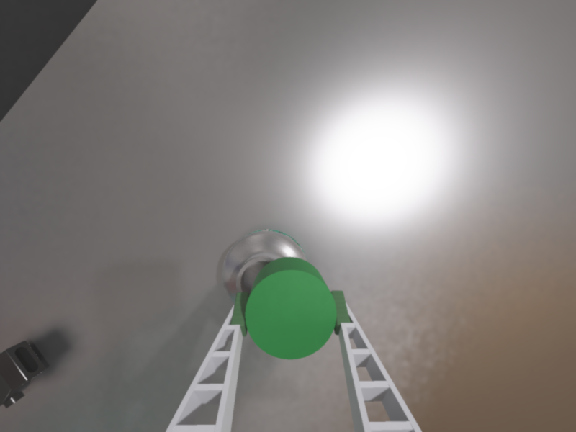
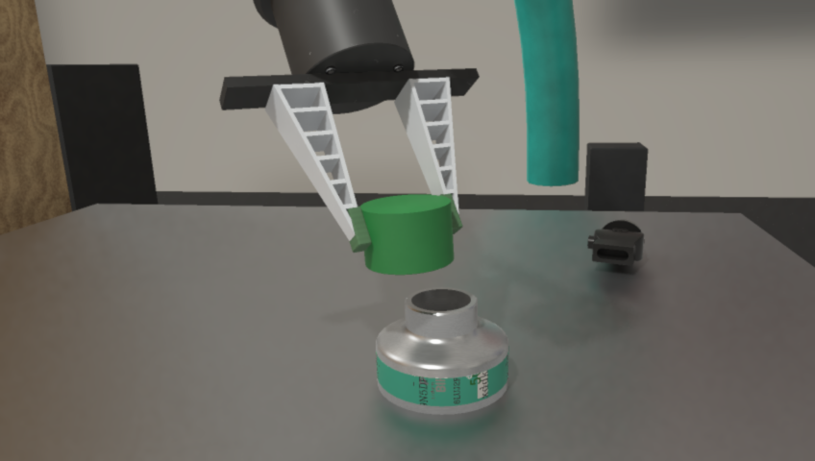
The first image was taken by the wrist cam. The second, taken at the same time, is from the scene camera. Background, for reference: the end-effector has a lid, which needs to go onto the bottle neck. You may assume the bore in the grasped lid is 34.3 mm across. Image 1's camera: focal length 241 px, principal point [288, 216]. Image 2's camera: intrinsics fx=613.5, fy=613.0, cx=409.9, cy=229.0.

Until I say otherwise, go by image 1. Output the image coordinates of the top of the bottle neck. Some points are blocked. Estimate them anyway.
[262, 283]
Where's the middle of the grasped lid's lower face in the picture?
[289, 292]
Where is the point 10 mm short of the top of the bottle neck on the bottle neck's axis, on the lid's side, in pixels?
[260, 288]
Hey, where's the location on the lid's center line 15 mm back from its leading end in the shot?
[290, 304]
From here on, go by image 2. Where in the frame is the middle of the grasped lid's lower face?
[409, 260]
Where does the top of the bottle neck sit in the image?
[441, 299]
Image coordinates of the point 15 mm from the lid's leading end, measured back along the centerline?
[407, 228]
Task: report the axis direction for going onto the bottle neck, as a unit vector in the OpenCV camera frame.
[0.03, 0.97, 0.26]
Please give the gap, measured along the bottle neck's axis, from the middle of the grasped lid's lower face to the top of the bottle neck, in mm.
22.1
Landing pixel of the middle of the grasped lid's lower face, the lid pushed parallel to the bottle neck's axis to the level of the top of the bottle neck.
[411, 307]
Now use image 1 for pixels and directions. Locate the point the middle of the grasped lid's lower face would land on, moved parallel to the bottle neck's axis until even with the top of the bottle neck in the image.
[288, 281]
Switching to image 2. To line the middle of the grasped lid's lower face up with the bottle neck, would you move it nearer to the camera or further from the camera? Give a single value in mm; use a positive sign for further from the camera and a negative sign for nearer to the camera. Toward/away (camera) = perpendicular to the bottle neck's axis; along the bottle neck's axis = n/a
+9.1
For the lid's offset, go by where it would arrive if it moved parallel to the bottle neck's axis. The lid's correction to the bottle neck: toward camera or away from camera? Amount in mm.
Away from camera, 9.1 mm.
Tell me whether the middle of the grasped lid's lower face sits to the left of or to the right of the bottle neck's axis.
left
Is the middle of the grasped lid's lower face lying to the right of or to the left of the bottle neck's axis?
left
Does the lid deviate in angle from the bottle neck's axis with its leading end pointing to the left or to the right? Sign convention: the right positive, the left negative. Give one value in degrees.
+2
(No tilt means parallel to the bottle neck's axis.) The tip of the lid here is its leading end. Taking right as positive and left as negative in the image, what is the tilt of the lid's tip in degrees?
2°
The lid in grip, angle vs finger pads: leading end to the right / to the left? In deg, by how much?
2° right
